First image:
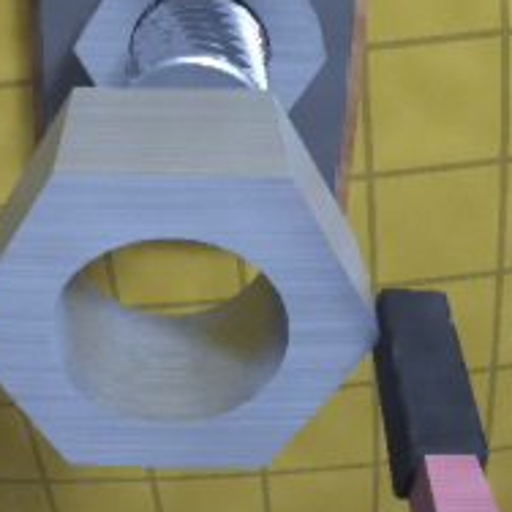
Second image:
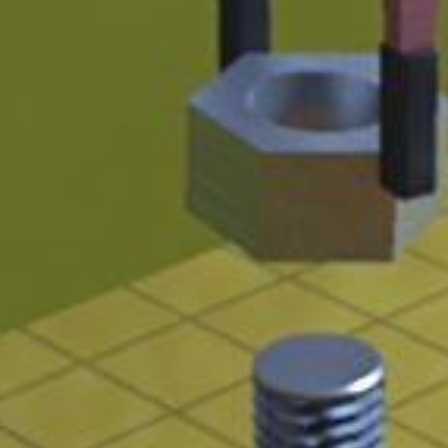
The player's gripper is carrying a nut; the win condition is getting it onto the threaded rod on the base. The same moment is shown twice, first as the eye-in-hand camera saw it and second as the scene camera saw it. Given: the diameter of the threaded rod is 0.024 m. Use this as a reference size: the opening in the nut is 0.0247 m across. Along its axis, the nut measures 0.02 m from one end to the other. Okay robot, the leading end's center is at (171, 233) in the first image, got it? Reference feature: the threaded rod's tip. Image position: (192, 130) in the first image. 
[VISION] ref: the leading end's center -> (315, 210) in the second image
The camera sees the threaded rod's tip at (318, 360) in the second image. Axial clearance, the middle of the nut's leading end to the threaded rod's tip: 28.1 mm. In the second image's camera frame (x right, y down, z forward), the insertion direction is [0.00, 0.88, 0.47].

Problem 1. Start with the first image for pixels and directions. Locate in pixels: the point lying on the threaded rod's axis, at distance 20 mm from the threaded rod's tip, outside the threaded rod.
(185, 201)
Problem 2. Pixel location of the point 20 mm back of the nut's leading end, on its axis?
(169, 335)
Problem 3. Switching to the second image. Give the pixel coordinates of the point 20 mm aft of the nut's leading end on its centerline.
(320, 103)
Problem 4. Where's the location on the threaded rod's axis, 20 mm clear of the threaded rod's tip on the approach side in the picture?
(318, 257)
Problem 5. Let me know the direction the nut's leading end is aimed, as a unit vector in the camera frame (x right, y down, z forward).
[-0.05, 0.87, 0.50]
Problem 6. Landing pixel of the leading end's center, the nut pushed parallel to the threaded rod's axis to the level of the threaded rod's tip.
(316, 357)
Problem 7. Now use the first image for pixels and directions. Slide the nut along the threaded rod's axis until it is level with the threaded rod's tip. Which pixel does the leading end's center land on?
(183, 128)
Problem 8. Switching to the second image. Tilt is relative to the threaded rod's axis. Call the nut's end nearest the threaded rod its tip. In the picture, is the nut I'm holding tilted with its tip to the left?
Yes
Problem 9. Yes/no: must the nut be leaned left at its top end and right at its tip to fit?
yes
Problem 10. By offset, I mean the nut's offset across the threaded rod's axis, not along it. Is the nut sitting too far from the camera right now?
Yes
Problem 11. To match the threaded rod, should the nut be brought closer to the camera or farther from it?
Closer
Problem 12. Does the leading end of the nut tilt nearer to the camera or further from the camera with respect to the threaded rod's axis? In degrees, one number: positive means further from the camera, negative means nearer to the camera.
2.1
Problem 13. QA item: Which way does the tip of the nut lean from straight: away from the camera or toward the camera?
The tip leans 2.1° away from the camera.
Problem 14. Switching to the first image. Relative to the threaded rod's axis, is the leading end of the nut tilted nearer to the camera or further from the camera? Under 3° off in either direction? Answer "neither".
neither
